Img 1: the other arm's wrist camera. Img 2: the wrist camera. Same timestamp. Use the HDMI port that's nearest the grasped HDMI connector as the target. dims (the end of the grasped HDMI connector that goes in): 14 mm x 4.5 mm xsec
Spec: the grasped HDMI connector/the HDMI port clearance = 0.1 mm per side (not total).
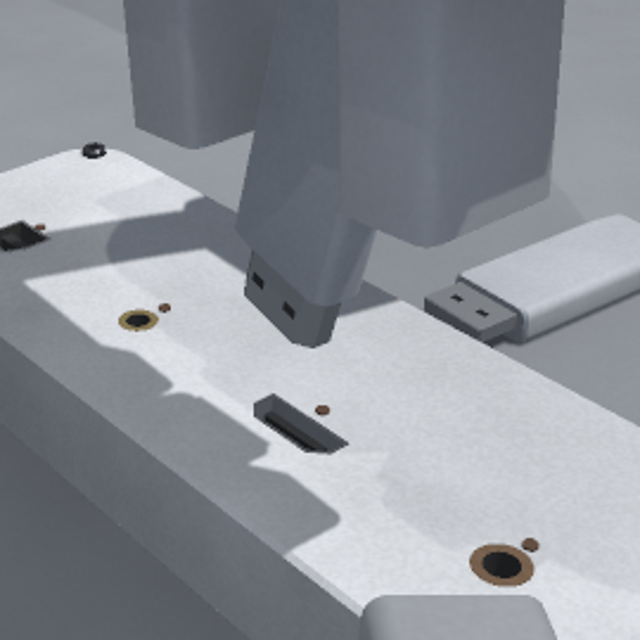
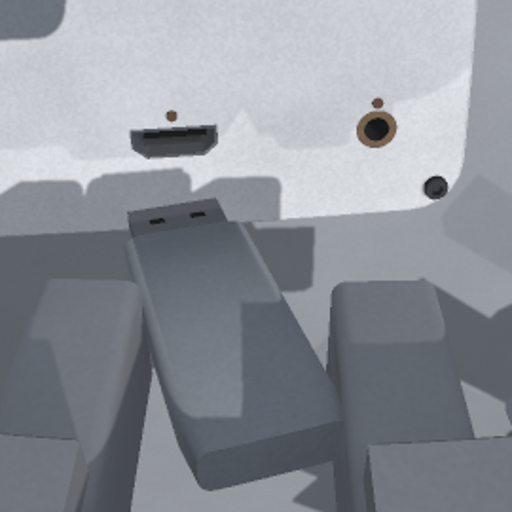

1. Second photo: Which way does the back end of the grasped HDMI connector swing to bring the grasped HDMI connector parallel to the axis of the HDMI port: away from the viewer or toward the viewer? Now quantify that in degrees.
3 degrees away
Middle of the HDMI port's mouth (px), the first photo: [295, 426]
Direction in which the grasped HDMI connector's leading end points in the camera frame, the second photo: [-0.31, -0.44, 0.85]
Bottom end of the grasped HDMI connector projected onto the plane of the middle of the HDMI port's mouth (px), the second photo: [176, 157]
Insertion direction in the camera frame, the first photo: [0.04, 0.82, 0.56]
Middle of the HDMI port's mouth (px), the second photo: [174, 142]
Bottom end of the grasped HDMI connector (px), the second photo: [172, 216]
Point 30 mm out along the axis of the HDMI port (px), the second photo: [167, 239]

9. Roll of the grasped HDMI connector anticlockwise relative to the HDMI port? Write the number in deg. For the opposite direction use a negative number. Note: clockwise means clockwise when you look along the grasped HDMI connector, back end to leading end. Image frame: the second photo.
-2

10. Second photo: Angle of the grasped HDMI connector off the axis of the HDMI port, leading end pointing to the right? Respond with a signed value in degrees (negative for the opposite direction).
-14

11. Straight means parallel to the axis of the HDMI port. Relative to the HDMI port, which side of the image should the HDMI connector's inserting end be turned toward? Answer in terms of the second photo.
Right
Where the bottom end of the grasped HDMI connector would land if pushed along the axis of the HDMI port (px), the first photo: [278, 435]
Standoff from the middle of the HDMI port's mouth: 19.1 mm
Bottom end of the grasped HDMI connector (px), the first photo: [280, 315]

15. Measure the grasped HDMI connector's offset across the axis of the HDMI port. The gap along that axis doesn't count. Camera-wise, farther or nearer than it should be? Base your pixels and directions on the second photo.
Farther
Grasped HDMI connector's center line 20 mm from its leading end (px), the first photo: [313, 188]
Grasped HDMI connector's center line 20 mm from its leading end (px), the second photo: [203, 291]

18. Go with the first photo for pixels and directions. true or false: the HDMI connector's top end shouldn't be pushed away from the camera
false

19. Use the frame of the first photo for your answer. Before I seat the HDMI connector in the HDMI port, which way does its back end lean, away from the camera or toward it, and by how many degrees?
Toward the camera, by 10 degrees.

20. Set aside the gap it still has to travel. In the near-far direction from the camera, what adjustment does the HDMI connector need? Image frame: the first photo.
Move it farther from the camera.

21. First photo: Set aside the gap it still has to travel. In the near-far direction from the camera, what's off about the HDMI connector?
It's too near the camera.
